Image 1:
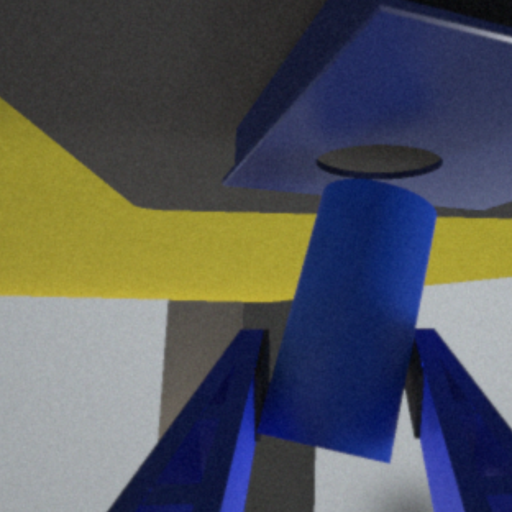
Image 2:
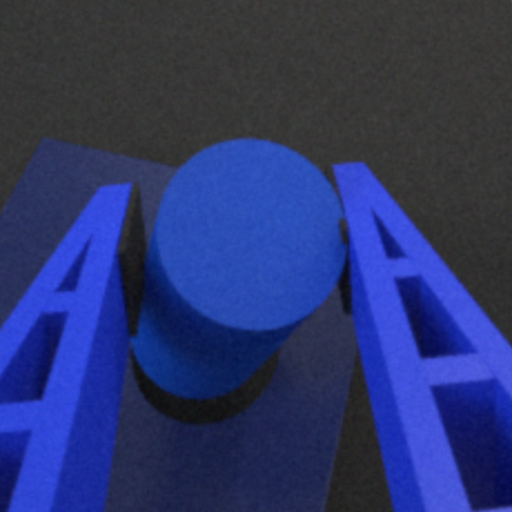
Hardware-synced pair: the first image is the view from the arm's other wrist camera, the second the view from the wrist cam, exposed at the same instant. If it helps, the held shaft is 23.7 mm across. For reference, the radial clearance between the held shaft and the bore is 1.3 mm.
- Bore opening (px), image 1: (379, 164)
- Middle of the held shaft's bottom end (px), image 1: (379, 205)
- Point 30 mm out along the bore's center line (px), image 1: (380, 312)
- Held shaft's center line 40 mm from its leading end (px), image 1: (332, 409)
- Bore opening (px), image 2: (205, 343)
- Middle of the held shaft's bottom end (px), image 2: (201, 321)
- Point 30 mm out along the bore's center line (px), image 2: (187, 266)
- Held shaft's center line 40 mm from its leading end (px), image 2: (244, 244)
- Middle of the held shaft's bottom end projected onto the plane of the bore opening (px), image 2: (205, 341)
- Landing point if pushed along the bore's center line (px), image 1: (379, 164)
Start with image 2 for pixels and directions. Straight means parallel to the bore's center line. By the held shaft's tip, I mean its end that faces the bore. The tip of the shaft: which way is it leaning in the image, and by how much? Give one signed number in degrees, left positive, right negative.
11°
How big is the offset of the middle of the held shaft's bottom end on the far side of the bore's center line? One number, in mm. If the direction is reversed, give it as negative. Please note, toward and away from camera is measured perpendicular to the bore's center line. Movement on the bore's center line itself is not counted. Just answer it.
+0.4
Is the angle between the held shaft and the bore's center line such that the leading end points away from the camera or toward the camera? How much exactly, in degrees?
Away, 12°
